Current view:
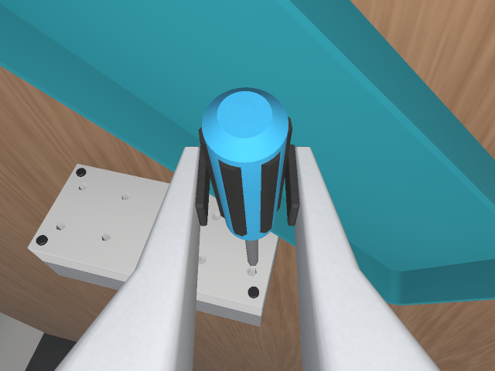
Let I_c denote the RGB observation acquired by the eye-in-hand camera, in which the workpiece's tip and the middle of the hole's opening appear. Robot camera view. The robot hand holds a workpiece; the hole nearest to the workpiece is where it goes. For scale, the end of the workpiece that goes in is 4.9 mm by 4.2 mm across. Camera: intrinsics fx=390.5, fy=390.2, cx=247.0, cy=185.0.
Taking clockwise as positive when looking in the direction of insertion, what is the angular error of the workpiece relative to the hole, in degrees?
-14.0°
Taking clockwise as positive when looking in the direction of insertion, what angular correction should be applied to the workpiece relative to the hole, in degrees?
14.0°
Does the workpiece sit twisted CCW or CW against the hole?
It sits twisted 14.0° CCW.
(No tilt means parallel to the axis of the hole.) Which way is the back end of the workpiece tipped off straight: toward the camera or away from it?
The back end is tipped toward the camera.
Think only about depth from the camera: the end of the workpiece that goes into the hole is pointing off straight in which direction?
Away from the camera
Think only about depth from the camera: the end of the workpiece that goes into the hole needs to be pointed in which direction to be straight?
Toward the camera
